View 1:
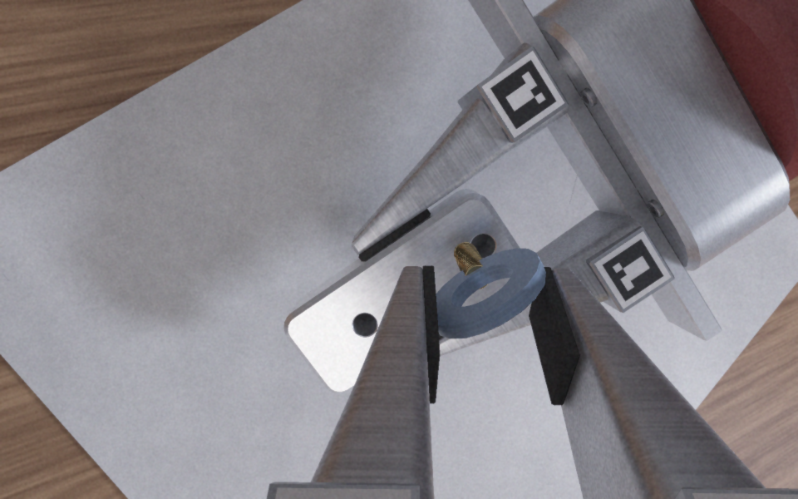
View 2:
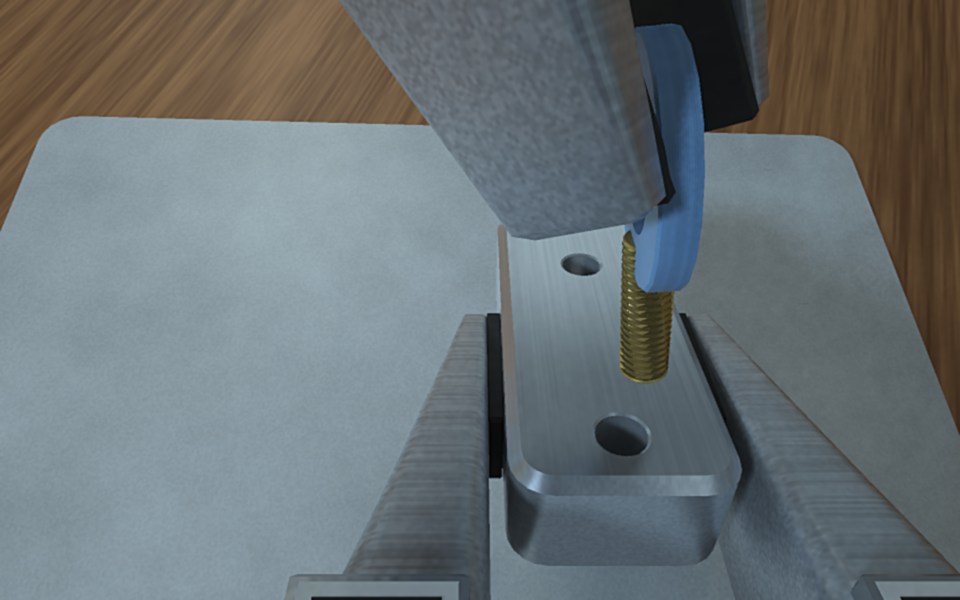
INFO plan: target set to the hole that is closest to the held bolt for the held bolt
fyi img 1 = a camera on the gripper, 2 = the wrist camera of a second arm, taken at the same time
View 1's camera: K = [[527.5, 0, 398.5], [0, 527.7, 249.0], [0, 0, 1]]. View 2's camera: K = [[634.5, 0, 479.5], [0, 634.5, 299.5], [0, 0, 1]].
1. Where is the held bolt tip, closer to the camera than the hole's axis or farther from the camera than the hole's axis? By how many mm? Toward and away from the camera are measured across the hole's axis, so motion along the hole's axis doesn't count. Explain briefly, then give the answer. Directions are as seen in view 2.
View 2: leading end at (643, 369), hole at (621, 433)
View 1: leading end at (465, 252), hole at (483, 246)
Let g be the gap along the axis, d the offset away from view 2's camera, and s the offset to the right in view 2
s ≈ 1.1 mm
In view 2 it looks 8.3 mm out along the axis: 0.69 g + 0.73 d - 0.01 s = 8.3
In view 1 it looks -4.5 mm across the axis (right is positive): -0.91 d + 0.42 s = -4.5
Solving: g = 6.3 mm, d = 5.5 mm
Answer: farther, 5.5 mm

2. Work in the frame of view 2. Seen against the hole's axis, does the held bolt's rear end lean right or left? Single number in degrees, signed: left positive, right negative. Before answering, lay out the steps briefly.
Leading end at (643, 369)
30 mm back along its center line: (655, 136)
If it were straight, that would be at (690, 138)
The difference has a component of 35.5 px left
At about 10.62 px/mm, that's 35.5 / 10.62 = 3.3 mm
Its rear end leans asin(3.3 / 30) = 6° that way, so its leading end points right
Answer: +6
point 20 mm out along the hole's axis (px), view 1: (496, 262)
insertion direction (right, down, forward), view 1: [0.00, -0.19, 0.98]
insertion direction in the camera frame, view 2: [0.00, 0.81, 0.59]
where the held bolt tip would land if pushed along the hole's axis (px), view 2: (636, 405)
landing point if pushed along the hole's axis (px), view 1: (462, 248)
